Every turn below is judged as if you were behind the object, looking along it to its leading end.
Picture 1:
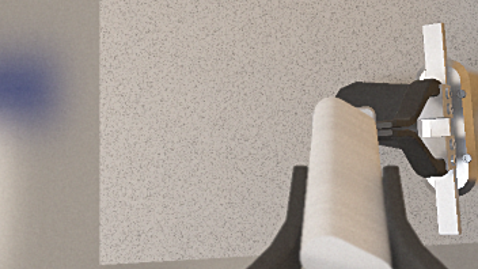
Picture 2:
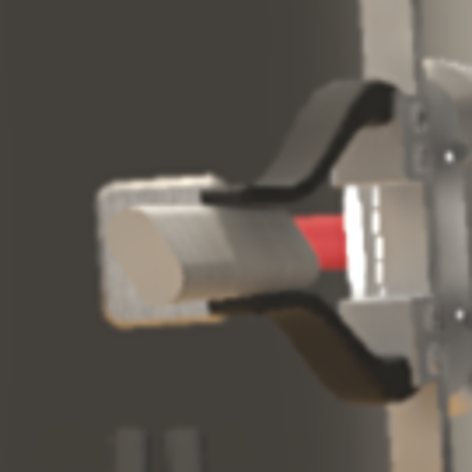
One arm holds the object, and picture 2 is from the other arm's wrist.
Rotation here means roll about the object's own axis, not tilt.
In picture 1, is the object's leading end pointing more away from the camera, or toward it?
Away

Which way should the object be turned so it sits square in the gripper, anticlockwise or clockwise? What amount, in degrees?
Anticlockwise, 32 deg

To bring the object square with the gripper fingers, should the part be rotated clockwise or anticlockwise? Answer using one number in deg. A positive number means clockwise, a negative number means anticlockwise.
-32

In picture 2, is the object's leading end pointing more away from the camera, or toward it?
Toward
